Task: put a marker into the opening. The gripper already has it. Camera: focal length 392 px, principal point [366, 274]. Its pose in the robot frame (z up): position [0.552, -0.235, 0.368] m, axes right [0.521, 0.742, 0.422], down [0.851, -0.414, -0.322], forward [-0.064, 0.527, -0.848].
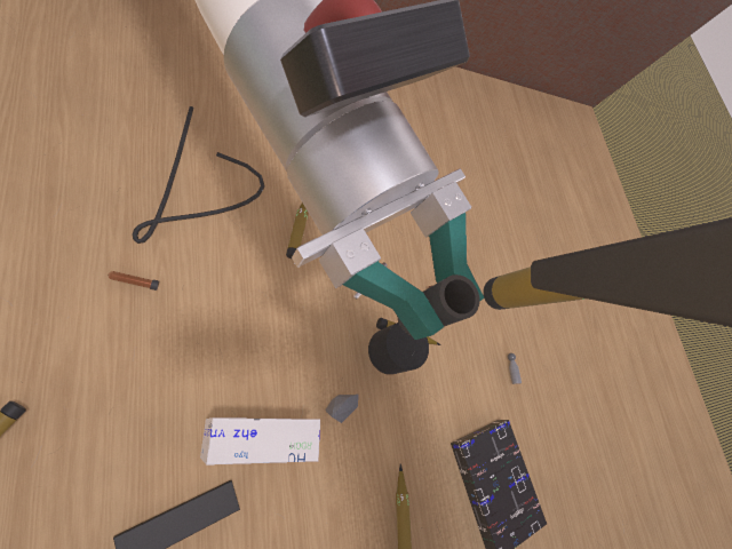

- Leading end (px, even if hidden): [497, 293]
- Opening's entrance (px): [460, 296]
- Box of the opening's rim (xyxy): [444, 279, 475, 313]
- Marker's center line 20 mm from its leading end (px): [523, 288]
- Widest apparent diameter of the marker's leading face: 28 px
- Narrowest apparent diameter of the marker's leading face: 26 px
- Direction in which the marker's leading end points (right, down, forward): [-0.16, 0.15, 0.98]
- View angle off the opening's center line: 36°
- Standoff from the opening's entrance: 18.1 mm
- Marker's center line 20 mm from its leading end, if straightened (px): [530, 280]
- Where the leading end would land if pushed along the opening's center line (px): [473, 303]
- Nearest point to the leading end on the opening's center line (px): [483, 285]
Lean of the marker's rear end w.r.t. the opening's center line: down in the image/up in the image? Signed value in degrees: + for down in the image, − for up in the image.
5
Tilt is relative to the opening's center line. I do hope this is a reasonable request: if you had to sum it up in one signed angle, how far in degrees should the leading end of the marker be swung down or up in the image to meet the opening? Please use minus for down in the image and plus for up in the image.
-5°
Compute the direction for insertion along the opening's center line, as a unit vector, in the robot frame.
[0.03, 0.11, -0.99]
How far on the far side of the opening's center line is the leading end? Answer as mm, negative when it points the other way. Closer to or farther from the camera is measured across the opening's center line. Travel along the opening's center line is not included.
5.1
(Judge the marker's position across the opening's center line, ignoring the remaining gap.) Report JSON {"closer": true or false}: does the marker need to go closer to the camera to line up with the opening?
{"closer": true}
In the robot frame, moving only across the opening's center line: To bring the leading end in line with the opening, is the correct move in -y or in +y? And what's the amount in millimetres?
-y, 4.1 mm
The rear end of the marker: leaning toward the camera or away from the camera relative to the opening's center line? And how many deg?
Toward, 13°
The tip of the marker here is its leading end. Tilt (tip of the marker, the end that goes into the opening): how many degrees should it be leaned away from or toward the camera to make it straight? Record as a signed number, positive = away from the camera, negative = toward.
-13°
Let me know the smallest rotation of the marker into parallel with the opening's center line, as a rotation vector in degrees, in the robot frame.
[-13, -2, -1]
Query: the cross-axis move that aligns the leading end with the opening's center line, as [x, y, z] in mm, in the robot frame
[-6.1, -4.1, -0.6]
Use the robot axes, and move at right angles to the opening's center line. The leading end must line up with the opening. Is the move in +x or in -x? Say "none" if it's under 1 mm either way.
-x
